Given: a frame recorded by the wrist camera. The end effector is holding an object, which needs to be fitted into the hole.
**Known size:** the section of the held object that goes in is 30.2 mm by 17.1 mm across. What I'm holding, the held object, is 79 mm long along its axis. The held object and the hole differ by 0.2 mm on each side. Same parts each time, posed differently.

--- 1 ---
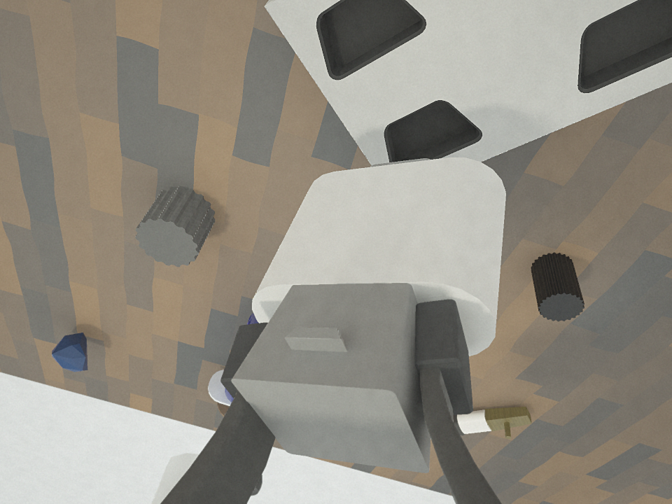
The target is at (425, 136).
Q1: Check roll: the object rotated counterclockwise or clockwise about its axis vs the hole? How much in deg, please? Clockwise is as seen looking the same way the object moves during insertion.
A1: 15° clockwise

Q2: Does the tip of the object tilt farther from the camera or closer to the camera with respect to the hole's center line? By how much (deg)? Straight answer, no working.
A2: 2° closer

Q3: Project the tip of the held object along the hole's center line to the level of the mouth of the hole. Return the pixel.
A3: (408, 146)

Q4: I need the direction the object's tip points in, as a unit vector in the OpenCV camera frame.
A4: [0.28, -0.69, 0.67]

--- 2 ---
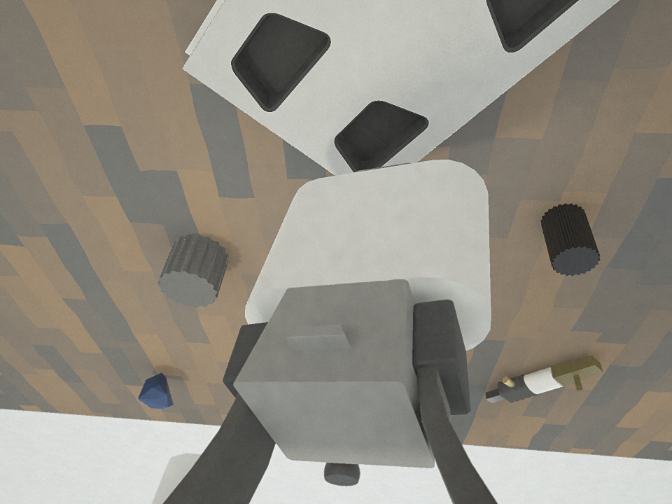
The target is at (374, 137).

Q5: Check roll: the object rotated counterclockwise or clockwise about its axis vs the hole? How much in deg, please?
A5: 32° clockwise

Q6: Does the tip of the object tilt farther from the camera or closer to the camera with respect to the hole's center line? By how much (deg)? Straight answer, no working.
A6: 5° farther

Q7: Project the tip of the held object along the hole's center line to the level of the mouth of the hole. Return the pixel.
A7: (390, 152)

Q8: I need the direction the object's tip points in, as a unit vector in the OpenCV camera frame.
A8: [0.20, -0.67, 0.71]

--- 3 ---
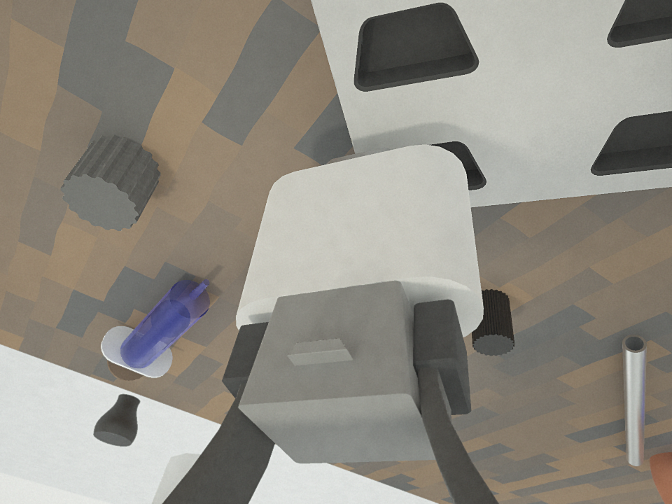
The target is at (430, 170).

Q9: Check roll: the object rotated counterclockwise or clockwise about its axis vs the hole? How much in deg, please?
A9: 4° counterclockwise

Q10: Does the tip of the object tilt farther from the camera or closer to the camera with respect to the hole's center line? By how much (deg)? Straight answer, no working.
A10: 0°

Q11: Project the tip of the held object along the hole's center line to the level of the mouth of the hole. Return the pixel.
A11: (366, 164)

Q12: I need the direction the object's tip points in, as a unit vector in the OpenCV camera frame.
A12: [0.09, -0.74, 0.66]

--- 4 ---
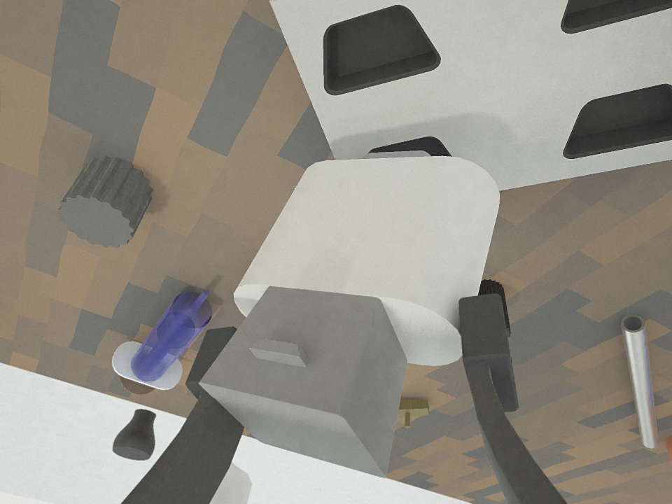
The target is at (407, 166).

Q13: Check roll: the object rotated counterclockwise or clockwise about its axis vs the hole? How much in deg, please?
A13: 0°

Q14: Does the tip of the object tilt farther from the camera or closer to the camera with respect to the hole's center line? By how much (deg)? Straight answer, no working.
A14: 3° closer

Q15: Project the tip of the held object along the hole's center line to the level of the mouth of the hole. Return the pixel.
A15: (402, 151)

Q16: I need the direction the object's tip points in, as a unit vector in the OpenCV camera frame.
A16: [0.35, -0.75, 0.56]

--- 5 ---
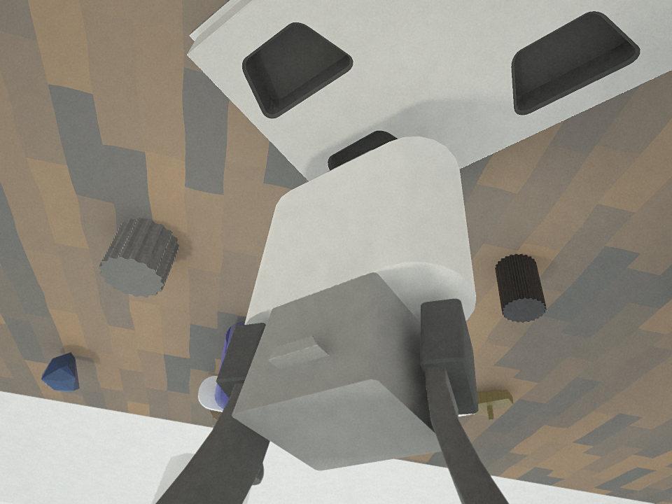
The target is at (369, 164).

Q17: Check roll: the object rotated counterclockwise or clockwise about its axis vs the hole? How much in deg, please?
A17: 3° clockwise

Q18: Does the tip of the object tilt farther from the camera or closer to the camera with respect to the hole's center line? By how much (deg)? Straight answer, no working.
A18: 2° farther

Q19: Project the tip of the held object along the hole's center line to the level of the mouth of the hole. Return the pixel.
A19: (365, 158)

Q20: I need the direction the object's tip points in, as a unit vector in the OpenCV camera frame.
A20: [0.09, -0.72, 0.69]

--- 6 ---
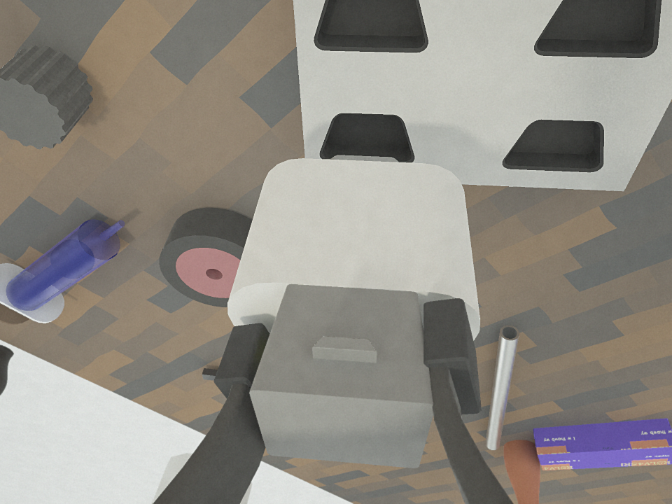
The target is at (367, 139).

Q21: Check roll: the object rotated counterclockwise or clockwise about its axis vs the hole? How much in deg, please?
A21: 0°

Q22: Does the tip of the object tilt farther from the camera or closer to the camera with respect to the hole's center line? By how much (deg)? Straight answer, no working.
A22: 0°

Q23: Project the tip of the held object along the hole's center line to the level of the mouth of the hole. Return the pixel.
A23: (367, 139)

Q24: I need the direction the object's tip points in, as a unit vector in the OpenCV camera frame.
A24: [0.09, -0.73, 0.68]

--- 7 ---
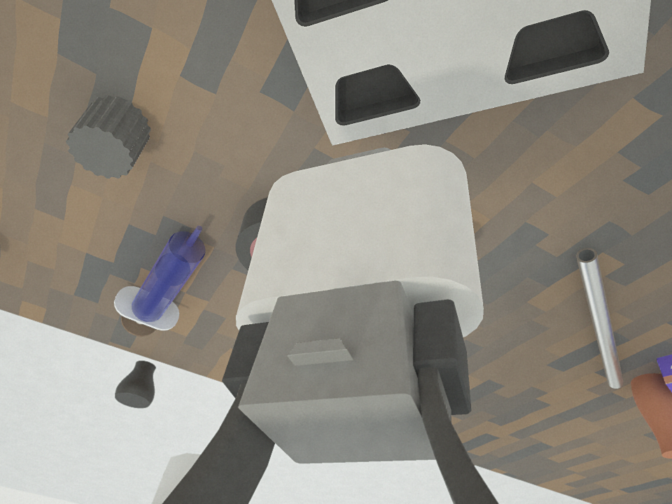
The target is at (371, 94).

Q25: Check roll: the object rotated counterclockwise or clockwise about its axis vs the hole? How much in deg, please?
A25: 0°

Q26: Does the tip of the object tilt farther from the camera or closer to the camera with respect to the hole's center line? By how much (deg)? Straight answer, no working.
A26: 0°

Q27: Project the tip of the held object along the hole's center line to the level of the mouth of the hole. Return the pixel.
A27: (371, 94)

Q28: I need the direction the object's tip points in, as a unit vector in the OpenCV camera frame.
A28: [0.09, -0.74, 0.66]

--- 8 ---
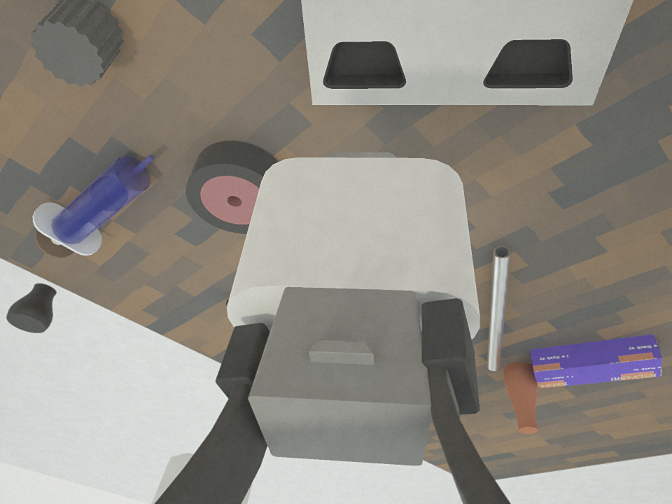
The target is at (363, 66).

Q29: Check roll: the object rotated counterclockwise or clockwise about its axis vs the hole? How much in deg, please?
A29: 0°

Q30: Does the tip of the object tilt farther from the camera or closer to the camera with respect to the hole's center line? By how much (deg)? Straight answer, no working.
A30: 2° farther

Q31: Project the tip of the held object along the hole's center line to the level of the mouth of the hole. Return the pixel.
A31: (370, 65)

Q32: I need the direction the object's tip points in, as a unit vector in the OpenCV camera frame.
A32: [0.08, -0.75, 0.66]
